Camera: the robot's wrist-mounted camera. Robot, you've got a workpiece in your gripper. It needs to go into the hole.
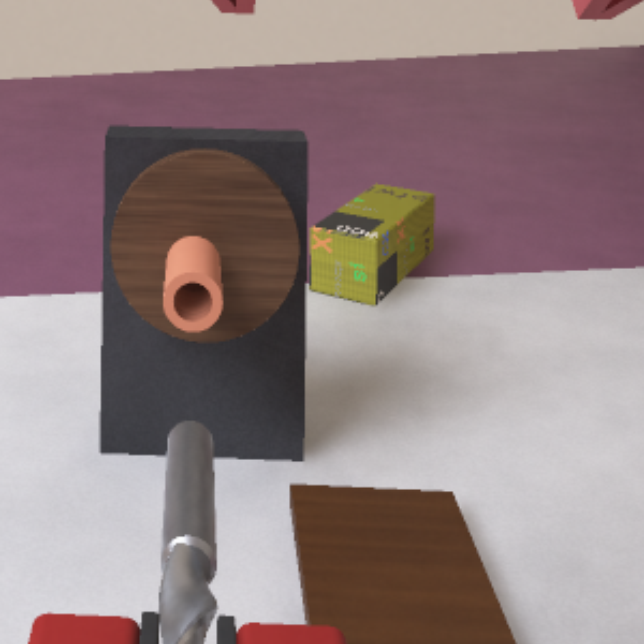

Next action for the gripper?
It's lined up and straight, so slide it straight in.

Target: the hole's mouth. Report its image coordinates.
(192, 302)

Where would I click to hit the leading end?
(190, 441)

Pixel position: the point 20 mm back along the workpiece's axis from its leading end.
(189, 525)

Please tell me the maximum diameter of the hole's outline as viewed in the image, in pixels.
39

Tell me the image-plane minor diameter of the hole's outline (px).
38

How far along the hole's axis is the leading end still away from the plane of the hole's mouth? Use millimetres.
51.7 mm

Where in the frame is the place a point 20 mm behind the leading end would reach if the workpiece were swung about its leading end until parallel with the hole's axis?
(188, 525)

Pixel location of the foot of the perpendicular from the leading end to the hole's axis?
(190, 440)
